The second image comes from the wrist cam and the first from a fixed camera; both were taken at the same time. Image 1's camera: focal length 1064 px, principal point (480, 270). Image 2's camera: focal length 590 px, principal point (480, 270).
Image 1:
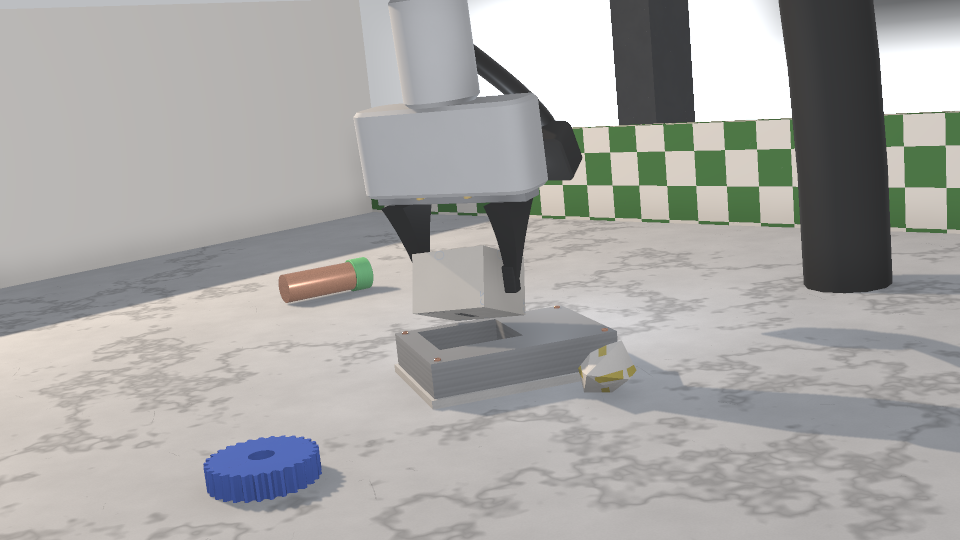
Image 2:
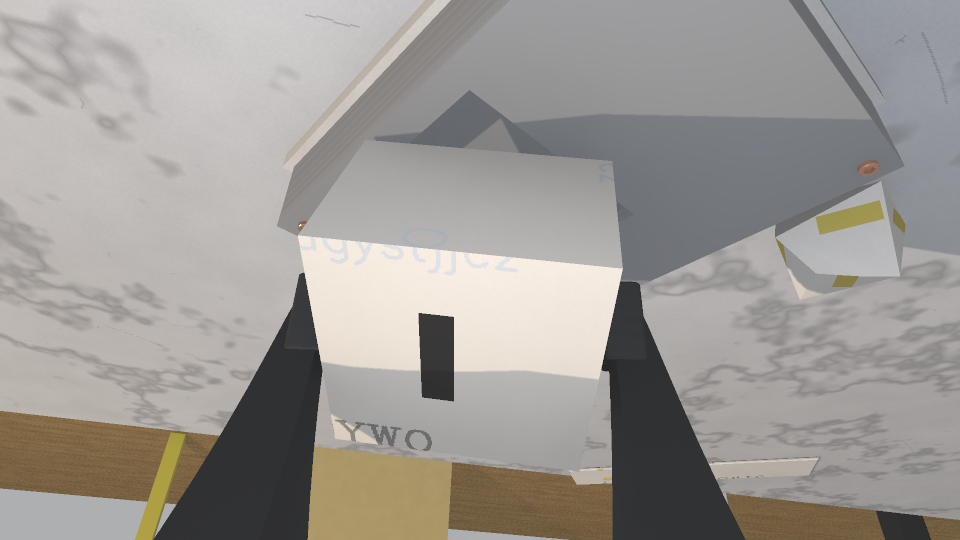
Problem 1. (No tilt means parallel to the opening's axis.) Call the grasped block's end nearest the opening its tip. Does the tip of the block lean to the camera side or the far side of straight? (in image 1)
It leans to the camera side, by 20°.
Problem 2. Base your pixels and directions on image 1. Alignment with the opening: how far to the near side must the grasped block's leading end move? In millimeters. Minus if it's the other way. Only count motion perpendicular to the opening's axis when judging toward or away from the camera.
0.4
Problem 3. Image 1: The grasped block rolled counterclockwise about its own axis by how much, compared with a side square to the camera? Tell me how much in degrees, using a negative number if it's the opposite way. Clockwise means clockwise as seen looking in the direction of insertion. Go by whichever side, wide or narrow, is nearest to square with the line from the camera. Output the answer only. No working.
-31
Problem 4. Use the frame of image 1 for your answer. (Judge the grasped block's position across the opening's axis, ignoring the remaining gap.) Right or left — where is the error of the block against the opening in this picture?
Right
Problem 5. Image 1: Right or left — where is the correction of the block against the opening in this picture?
Left
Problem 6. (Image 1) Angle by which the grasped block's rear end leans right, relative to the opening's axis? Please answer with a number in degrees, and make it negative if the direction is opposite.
5
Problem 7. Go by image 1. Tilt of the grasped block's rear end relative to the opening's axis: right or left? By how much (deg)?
5° right
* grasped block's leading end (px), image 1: (469, 314)
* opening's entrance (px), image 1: (468, 333)
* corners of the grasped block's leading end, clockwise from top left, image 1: (412, 313), (484, 307), (525, 315), (456, 321)
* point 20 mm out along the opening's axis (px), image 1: (465, 302)
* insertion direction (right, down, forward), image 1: [0.10, 0.98, 0.18]
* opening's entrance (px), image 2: (478, 215)
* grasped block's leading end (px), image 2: (482, 252)
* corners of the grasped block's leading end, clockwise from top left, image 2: (365, 139), (612, 161), (579, 345), (382, 322)
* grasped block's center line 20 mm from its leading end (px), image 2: (469, 306)
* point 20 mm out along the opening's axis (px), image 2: (475, 282)
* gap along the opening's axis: 12.3 mm
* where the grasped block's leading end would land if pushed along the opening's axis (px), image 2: (484, 211)
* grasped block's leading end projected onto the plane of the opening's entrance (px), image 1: (471, 333)
